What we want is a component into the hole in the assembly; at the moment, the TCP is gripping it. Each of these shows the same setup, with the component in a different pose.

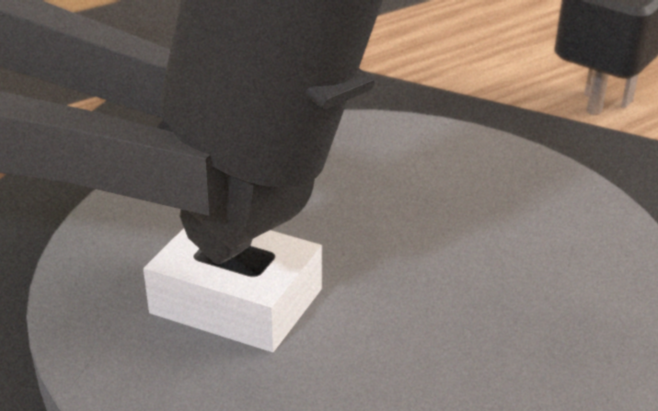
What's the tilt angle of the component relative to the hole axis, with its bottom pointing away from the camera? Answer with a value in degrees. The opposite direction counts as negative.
9.1
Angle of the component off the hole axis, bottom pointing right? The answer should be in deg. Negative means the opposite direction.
-14.2
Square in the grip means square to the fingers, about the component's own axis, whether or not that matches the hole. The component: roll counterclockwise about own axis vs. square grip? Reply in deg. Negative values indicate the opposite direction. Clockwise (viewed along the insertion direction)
-16.6
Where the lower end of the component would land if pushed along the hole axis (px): [212, 269]
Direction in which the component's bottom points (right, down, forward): [-0.32, 0.68, 0.66]

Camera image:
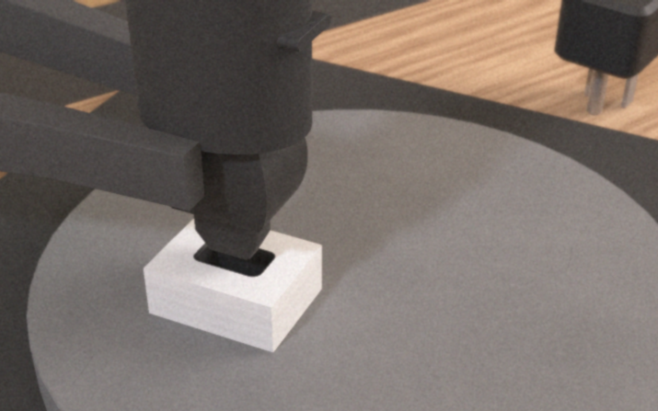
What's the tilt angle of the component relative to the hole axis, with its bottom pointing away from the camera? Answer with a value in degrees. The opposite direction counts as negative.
0.0
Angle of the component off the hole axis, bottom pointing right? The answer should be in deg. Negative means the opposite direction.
0.0
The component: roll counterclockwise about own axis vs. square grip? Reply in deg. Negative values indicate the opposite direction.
0.0
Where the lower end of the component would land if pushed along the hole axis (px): [234, 256]
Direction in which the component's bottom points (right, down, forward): [-0.06, 0.79, 0.62]

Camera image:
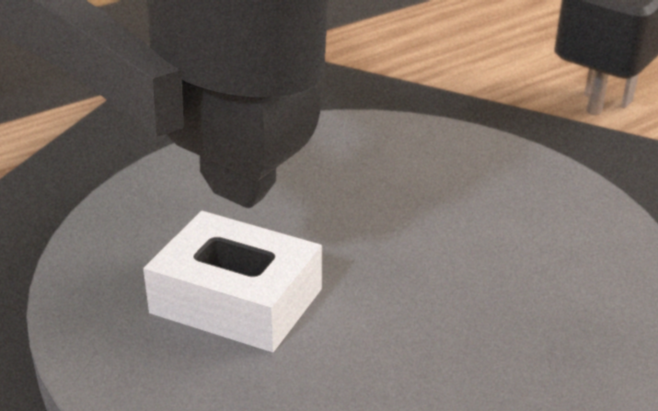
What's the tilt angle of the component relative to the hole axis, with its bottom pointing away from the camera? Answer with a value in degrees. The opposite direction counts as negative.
1.9
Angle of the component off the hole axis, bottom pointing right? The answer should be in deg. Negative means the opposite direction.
-2.4
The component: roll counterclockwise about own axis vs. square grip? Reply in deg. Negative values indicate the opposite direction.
17.5
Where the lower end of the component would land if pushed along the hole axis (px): [241, 252]
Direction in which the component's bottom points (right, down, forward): [-0.10, 0.77, 0.63]

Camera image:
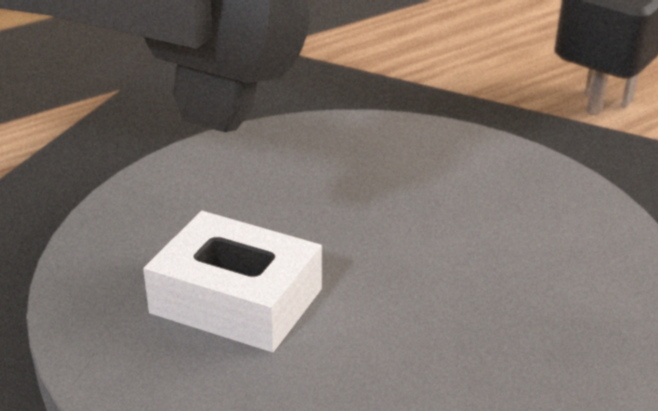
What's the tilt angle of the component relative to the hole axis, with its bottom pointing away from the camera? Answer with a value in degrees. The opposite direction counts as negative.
-18.3
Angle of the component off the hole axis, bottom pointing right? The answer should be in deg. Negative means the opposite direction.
-12.2
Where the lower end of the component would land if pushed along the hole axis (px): [218, 252]
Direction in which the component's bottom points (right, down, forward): [-0.21, 0.93, 0.30]

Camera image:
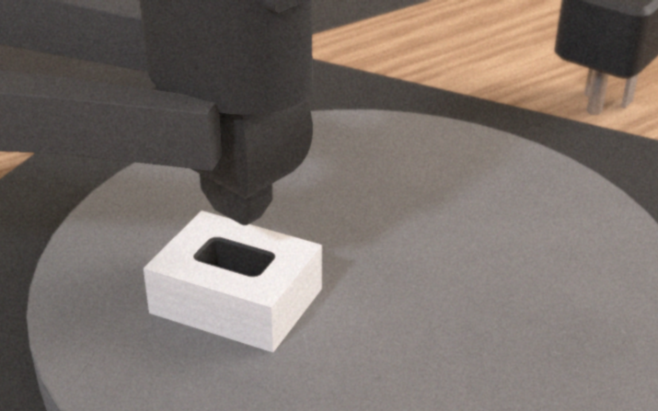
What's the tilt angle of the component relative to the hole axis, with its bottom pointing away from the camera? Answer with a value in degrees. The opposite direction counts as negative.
0.0
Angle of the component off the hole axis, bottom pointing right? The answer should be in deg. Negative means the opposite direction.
0.0
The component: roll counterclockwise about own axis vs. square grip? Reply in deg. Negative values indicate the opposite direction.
-27.3
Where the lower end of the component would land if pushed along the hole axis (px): [240, 251]
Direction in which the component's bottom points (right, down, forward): [-0.06, 0.79, 0.62]

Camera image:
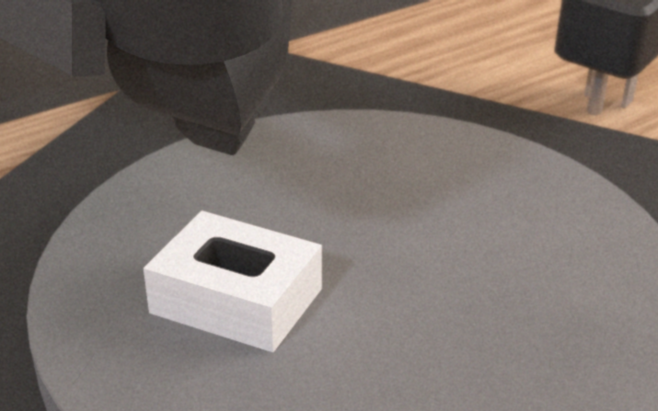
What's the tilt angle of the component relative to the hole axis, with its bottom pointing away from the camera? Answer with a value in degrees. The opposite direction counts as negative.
13.5
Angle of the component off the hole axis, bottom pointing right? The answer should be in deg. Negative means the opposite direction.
7.1
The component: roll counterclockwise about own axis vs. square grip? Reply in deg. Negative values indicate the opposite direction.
31.5
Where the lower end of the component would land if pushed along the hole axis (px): [227, 254]
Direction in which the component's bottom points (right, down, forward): [0.03, 0.61, 0.79]

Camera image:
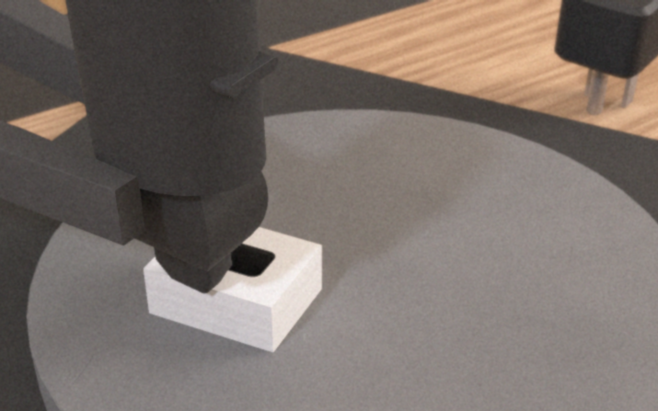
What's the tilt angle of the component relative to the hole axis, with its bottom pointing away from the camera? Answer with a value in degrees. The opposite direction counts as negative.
2.0
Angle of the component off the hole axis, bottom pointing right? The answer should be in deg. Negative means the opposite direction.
1.3
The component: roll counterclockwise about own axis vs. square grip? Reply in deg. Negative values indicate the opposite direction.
0.0
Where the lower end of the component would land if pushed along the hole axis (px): [195, 280]
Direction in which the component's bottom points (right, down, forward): [-0.04, 0.76, 0.65]

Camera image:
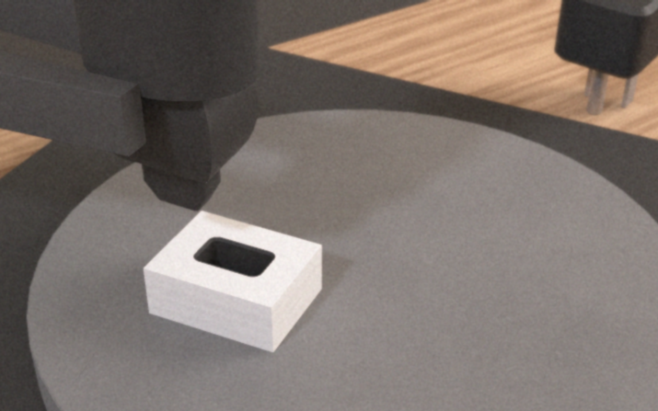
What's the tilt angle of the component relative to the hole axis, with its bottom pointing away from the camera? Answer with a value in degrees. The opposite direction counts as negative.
2.1
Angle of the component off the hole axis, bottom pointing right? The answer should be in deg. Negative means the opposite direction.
-0.2
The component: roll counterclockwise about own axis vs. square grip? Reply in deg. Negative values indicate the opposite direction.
0.1
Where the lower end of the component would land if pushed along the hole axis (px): [188, 247]
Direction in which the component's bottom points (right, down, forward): [-0.07, 0.76, 0.64]
